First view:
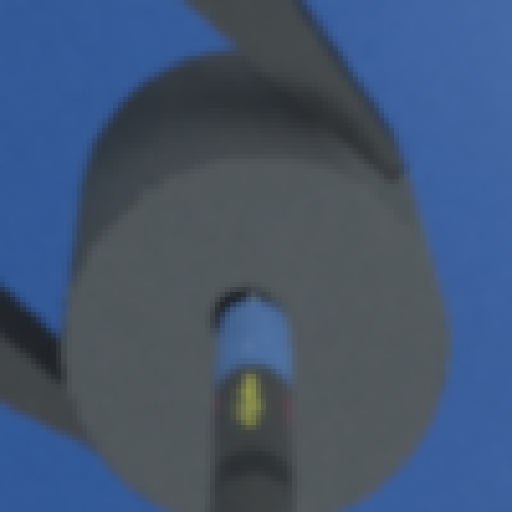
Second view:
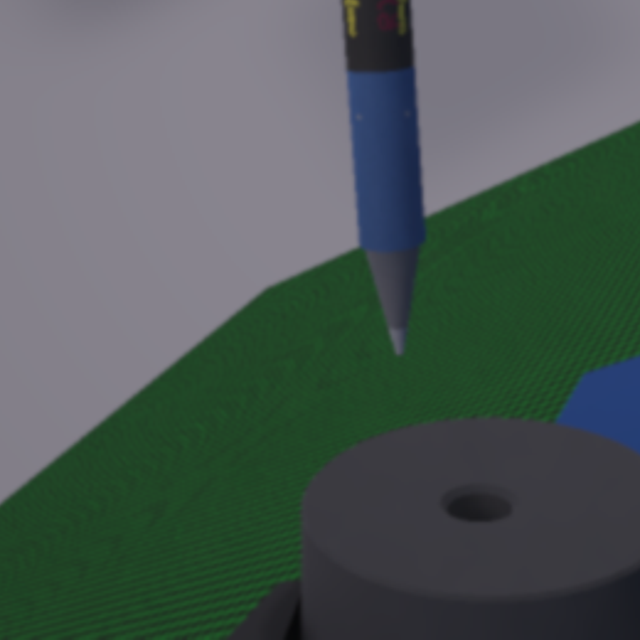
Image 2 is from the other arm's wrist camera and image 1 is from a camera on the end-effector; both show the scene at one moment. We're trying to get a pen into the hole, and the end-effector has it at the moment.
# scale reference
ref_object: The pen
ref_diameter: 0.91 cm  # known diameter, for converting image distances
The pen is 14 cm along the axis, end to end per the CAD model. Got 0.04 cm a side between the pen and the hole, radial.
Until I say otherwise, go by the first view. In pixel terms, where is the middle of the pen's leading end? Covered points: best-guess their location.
(253, 297)
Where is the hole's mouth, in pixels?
(246, 324)
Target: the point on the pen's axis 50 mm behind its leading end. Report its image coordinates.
(253, 432)
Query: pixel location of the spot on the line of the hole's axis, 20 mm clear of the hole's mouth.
(250, 384)
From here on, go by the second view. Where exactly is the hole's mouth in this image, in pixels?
(479, 502)
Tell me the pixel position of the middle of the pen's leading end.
(400, 353)
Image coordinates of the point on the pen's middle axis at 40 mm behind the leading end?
(380, 68)
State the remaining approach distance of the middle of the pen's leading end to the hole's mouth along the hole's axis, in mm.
26.0 mm
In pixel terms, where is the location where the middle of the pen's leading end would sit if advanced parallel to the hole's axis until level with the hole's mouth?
(400, 536)
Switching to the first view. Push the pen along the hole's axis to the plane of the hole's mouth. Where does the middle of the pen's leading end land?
(248, 225)
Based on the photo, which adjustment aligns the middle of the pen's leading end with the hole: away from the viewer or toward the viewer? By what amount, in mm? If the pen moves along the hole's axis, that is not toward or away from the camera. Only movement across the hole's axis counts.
away, 14.8 mm
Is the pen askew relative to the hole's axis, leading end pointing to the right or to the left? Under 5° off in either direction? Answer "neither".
neither
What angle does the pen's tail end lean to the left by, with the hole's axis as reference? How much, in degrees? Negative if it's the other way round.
+1
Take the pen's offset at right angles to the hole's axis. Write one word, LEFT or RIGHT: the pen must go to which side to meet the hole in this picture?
LEFT
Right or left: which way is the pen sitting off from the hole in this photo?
right
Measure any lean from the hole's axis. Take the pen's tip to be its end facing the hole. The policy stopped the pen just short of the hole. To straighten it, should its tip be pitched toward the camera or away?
Its tip should be pitched toward the camera.
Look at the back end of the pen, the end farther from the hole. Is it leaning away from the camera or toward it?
Toward it
